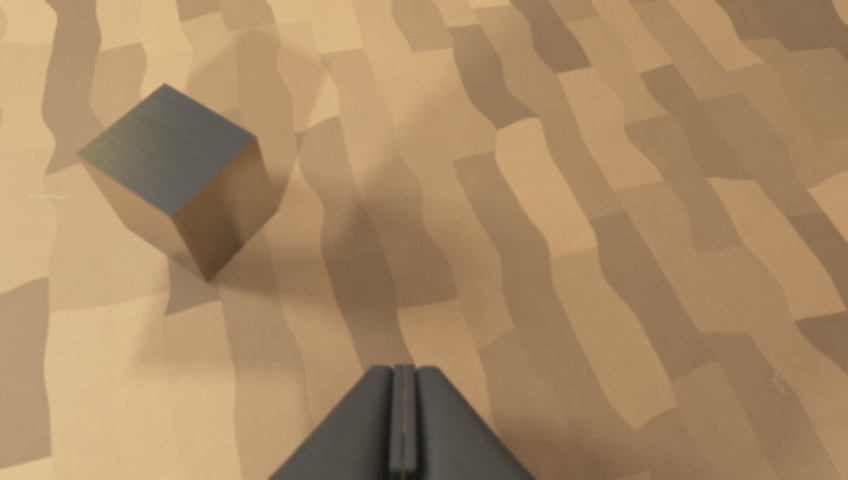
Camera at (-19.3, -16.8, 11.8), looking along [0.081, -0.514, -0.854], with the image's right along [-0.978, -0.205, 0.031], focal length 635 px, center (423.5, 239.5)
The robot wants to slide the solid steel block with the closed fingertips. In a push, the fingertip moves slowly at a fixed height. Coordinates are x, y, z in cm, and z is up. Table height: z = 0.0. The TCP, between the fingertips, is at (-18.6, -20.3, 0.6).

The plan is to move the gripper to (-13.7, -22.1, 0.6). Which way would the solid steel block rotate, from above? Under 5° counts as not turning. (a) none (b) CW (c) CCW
b

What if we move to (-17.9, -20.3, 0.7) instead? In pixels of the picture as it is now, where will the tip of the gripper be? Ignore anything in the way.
(369, 387)
